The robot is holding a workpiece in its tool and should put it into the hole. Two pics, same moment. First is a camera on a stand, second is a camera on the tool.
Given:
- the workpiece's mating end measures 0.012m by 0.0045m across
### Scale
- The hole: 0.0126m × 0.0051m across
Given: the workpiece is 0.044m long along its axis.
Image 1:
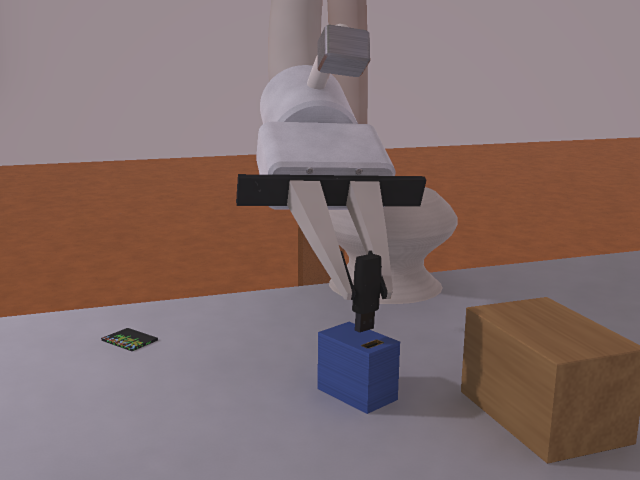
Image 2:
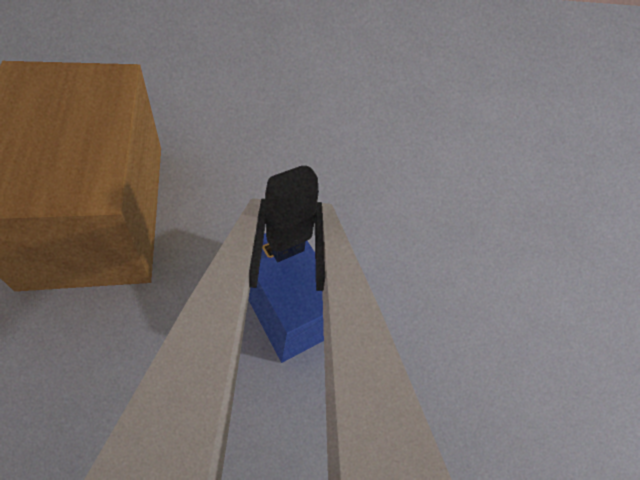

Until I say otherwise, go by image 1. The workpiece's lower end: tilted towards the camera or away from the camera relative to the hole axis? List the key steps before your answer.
If it were straight, the workpiece would be seen about 68° from end-on
It's seen about 70° from end-on
Its tail end leans 70 - 68 = 2° away from the camera, so its lower end points towards the camera
Answer: towards

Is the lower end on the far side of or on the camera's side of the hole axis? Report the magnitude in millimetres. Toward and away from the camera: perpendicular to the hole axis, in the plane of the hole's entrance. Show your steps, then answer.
Image 1: lower end at (364, 329), hole at (372, 344)
Image 2: lower end at (288, 252), hole at (280, 245)
Let g be the gap along the axis, d the offset away from image 1's camera, and s the offset to the right in image 1
s ≈ -5.0 mm
In image 1 it looks 8.2 mm out along the axis: 0.92 g + 0.39 d = 8.2
In image 2 it looks -2.3 mm out along the axis: 0.53 g - 0.82 d + 0.21 s = -2.3
Solving: g = 6.5 mm, d = 5.7 mm
Answer: 5.7 mm to the far side

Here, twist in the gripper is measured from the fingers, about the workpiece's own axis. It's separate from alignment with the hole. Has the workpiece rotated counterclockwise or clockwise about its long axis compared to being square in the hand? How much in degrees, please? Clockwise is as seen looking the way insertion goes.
30 degrees counterclockwise

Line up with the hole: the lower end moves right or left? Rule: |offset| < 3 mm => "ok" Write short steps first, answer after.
Lower end at (364, 329), hole at (372, 344)
Gap along the axis ≈ 6.5 mm
Pushed straight in, it lands at (363, 339)
Its miss has a component of 8.6 px left
Scale that way ≈ 1.71 px/mm
Offset = 8.6 / 1.71 = 5.0 mm
Answer: right
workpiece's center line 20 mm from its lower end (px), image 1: (366, 297)
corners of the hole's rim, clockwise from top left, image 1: (361, 345), (376, 340), (383, 342), (368, 348)
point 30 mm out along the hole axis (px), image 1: (374, 295)
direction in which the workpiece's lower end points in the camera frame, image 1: [-0.04, 0.97, 0.24]
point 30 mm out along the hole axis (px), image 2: (285, 201)
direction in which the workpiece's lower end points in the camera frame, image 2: [-0.09, 0.52, 0.85]
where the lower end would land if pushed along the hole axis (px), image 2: (287, 260)
